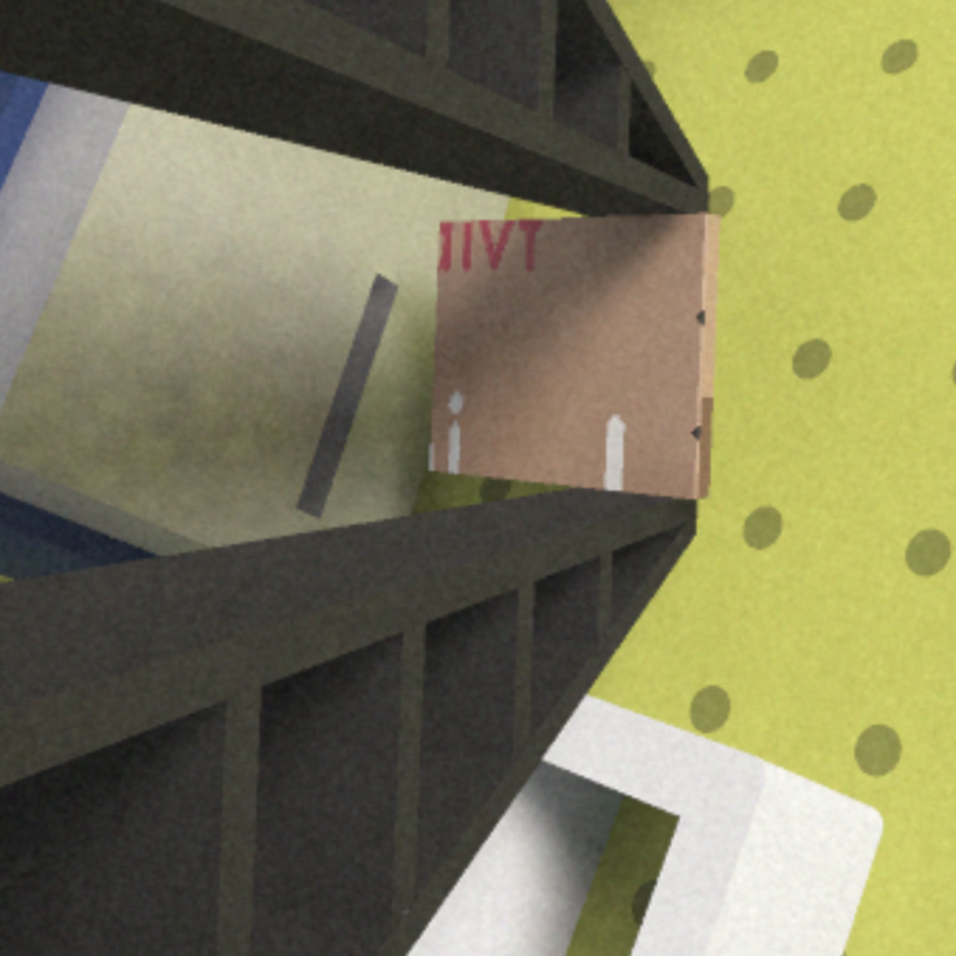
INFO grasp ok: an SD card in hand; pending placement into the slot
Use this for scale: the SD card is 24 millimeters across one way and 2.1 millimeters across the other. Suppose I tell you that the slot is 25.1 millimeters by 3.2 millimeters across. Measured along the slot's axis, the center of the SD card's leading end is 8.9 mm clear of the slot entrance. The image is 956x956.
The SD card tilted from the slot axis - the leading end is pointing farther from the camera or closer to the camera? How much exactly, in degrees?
1 deg farther
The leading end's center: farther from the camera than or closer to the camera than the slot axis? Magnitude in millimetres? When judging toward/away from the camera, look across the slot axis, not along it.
3.7 mm farther
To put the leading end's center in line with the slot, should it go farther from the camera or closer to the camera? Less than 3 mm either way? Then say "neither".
closer
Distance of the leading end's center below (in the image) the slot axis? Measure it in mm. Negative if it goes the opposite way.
-4.6
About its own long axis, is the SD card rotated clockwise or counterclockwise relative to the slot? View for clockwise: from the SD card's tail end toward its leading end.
counterclockwise
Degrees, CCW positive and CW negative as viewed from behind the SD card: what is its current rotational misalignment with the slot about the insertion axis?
23°
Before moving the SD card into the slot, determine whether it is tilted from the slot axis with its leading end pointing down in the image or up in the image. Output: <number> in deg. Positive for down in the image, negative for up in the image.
-2
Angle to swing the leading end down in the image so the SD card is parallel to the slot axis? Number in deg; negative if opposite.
+2
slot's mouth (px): [349, 393]
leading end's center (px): [441, 346]
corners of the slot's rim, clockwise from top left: [377, 271], [398, 286], [320, 519], [295, 508]
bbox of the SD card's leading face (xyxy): [428, 221, 453, 470]
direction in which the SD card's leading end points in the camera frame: [-0.81, -0.03, 0.59]
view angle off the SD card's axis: 44 deg
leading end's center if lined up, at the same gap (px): [413, 393]
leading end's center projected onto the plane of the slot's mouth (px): [377, 347]
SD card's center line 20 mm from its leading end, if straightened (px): [602, 343]
